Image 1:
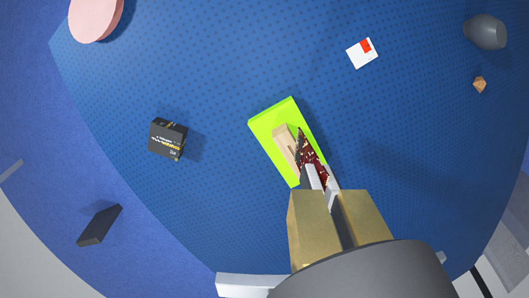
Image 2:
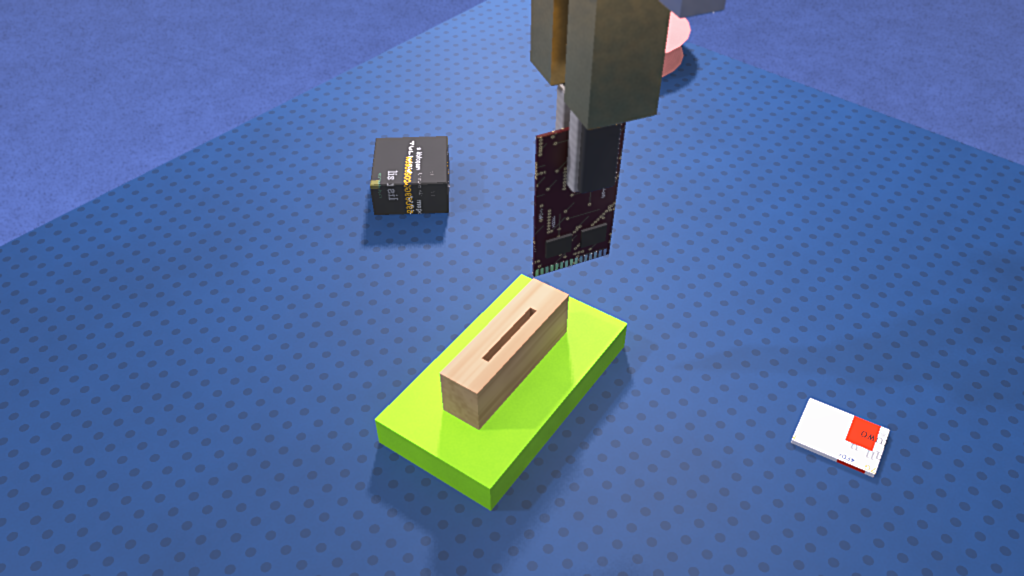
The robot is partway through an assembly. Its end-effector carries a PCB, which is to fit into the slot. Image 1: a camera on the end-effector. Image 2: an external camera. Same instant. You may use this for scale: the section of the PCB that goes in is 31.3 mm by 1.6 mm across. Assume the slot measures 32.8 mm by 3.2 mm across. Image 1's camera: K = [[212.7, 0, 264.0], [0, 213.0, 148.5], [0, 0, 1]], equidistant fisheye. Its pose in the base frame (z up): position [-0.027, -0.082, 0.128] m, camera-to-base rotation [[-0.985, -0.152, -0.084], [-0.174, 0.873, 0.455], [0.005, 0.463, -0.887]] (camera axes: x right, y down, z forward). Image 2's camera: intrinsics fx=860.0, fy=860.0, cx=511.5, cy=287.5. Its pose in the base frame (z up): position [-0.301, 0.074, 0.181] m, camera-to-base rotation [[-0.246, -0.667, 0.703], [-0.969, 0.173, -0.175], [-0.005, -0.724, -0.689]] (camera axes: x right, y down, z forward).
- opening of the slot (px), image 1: (295, 157)
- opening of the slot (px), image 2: (509, 333)
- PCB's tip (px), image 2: (571, 264)
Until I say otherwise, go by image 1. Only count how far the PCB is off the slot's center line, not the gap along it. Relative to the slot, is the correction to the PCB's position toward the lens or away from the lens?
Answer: Away from the lens
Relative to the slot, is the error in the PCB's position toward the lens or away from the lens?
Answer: Toward the lens
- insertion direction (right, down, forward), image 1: [0.00, -0.46, 0.89]
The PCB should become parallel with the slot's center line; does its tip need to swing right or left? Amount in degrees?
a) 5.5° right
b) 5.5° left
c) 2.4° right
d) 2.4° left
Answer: a
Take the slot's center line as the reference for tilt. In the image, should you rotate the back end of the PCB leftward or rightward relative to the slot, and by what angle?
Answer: Leftward, 5.5°
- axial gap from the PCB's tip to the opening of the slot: 22.2 mm
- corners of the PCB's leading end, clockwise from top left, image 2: (532, 274), (607, 251), (609, 254), (533, 277)
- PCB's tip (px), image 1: (296, 142)
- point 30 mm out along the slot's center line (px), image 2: (509, 276)
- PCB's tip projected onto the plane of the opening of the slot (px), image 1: (293, 132)
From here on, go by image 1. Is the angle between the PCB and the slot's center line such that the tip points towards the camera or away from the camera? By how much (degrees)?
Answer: 4.9° towards
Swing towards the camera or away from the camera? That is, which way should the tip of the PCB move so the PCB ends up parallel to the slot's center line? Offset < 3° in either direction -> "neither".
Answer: away
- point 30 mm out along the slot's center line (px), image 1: (300, 173)
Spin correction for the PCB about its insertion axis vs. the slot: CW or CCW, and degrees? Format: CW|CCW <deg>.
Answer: CCW 33.8
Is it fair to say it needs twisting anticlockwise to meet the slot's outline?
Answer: Yes
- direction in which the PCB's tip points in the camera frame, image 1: [-0.12, -0.50, 0.85]
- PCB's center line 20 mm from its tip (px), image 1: (302, 154)
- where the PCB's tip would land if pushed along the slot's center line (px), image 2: (568, 305)
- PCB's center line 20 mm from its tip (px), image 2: (573, 228)
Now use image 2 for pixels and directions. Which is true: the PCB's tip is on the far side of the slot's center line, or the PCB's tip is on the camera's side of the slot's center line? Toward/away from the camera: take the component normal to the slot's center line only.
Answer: far side
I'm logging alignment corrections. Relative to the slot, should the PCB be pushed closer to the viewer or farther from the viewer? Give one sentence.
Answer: It should be pushed closer to the viewer.
